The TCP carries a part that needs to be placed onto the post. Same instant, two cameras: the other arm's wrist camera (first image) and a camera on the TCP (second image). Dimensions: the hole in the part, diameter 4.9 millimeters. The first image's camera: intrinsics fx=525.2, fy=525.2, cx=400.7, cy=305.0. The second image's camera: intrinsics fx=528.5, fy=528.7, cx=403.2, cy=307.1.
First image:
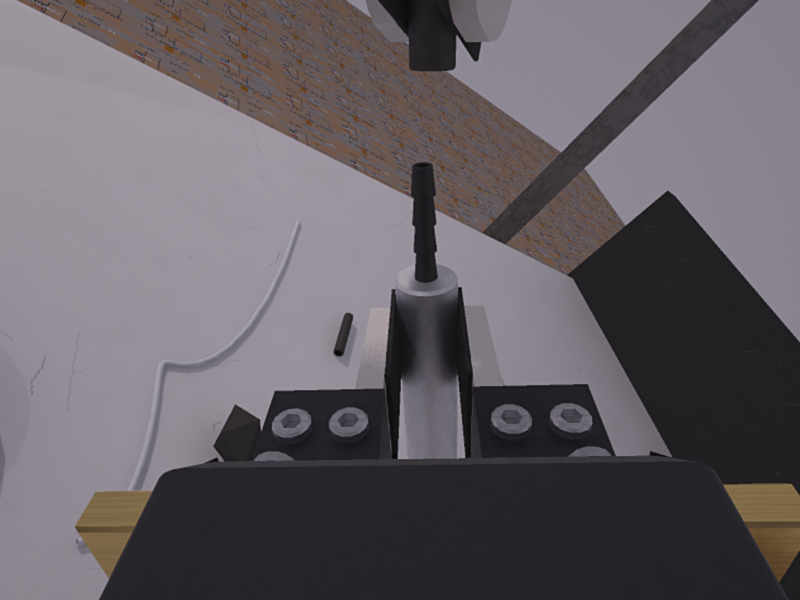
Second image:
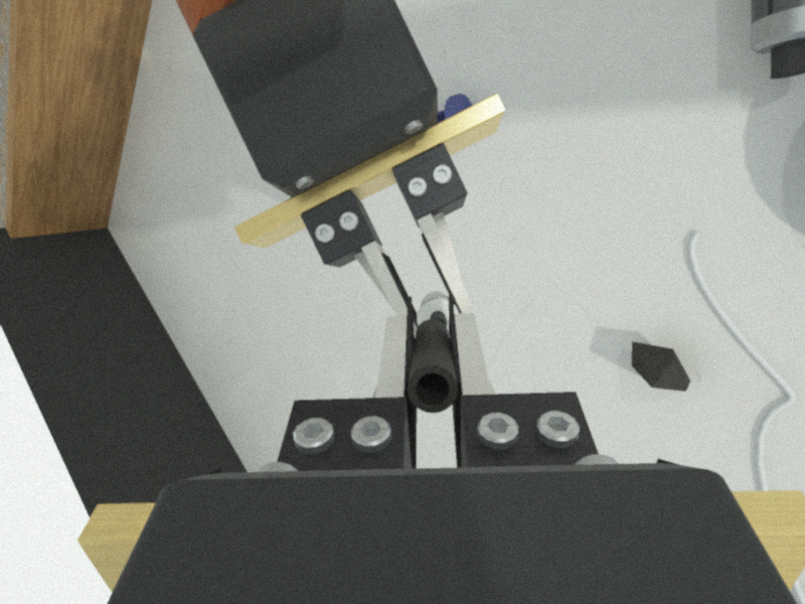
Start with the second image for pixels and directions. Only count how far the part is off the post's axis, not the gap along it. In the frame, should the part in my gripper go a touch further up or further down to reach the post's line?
up
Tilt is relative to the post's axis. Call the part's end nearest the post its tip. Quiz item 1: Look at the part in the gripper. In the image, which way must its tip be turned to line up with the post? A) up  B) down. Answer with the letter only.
B
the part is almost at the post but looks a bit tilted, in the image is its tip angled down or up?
its tip is angled up.
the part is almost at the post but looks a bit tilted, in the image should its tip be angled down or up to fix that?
its tip should be angled down.
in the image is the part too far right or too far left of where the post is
too far left
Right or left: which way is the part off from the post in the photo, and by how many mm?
Left, 2 mm
